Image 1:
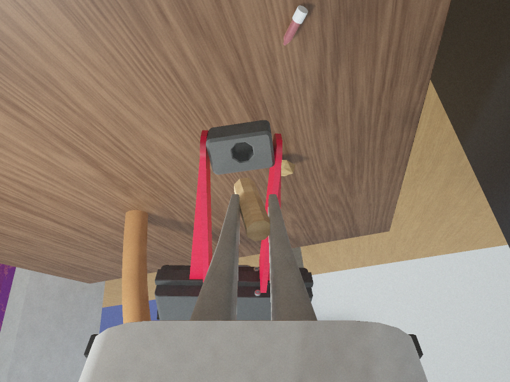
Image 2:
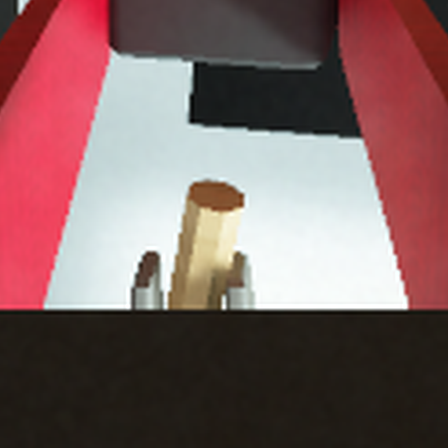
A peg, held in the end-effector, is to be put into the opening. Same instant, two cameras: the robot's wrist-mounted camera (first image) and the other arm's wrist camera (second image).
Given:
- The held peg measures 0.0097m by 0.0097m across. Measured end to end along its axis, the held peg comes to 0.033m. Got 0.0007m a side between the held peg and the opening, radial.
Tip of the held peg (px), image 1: (244, 187)
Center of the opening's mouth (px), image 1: (242, 152)
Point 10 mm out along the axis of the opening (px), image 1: (242, 161)
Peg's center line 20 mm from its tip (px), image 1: (252, 211)
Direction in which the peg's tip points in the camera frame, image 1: [-0.20, -0.53, 0.82]
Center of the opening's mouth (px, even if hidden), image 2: (221, 38)
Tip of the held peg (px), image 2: (215, 195)
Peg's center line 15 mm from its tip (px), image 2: (201, 269)
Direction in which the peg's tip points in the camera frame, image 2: [0.17, -0.92, -0.34]
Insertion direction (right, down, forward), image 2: [-0.01, -0.95, -0.30]
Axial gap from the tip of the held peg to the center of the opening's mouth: 27 mm
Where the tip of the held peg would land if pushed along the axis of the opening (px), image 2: (214, 47)
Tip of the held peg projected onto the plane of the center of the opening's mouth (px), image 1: (244, 159)

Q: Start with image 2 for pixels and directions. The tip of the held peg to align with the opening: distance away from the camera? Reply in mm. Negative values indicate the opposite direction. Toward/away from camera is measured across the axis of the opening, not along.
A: 4

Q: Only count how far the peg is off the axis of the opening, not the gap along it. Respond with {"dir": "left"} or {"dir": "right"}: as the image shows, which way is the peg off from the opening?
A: {"dir": "left"}

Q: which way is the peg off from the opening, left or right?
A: left

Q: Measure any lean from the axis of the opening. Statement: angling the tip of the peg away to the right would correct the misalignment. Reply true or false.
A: false

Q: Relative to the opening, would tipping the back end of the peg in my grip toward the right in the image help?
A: Yes

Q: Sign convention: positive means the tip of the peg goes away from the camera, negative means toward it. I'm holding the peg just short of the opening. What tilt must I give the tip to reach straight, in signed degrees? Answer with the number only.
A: 3

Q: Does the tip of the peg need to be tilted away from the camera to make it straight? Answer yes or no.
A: yes
